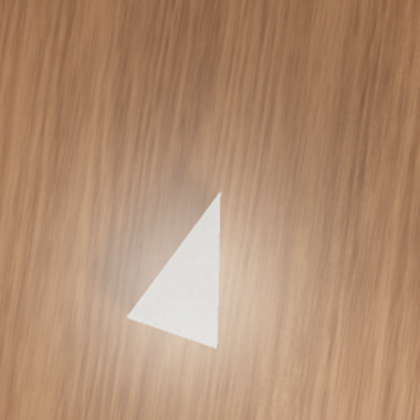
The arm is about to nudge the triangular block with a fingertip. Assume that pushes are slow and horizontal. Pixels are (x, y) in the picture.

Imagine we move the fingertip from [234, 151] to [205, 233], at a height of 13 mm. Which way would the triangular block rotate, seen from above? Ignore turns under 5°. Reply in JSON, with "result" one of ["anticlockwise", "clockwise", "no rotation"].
{"result": "no rotation"}
